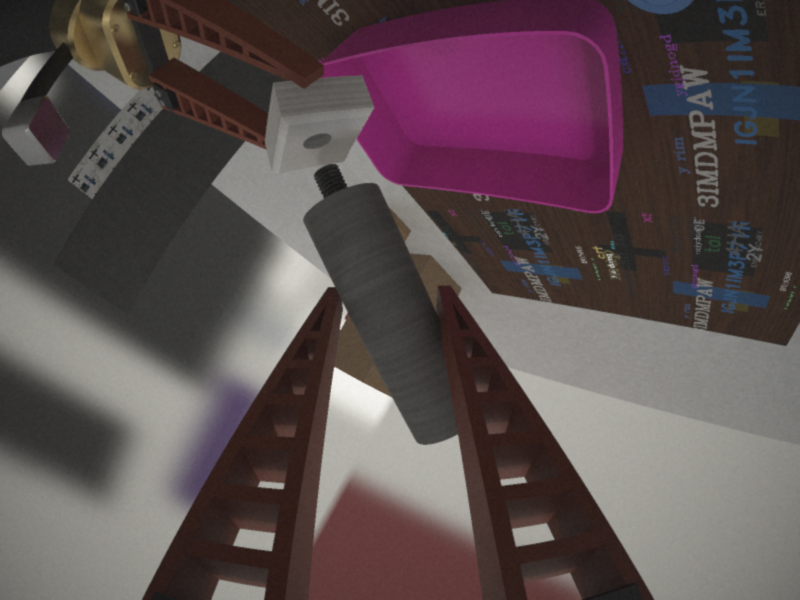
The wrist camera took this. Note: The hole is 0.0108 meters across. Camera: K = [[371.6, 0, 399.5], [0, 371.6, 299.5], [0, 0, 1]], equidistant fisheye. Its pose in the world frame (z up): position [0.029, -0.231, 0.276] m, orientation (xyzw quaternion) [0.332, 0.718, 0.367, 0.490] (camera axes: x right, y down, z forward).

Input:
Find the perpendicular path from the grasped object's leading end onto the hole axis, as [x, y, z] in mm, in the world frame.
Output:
[-4.0, -0.5, 0.5]
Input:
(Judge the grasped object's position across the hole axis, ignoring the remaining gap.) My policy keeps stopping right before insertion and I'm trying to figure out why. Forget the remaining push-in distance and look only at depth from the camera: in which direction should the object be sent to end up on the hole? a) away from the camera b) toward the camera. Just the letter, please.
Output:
b
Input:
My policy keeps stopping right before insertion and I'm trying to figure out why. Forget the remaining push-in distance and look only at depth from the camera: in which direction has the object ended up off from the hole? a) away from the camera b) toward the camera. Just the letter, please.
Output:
a
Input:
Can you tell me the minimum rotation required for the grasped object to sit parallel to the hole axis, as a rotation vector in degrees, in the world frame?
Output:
[7, 1, -1]
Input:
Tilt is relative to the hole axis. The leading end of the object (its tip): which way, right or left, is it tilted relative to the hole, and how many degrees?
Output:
Left, 7°
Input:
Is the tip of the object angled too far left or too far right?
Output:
Too far left
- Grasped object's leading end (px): [325, 170]
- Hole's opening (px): [317, 141]
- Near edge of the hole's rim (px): [315, 134]
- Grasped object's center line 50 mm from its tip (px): [383, 293]
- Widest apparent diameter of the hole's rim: 30 px
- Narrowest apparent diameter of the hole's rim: 13 px
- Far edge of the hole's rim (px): [319, 147]
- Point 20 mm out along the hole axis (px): [331, 188]
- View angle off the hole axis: 62 degrees
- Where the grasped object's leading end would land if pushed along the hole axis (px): [318, 146]
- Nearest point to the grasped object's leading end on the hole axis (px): [324, 166]
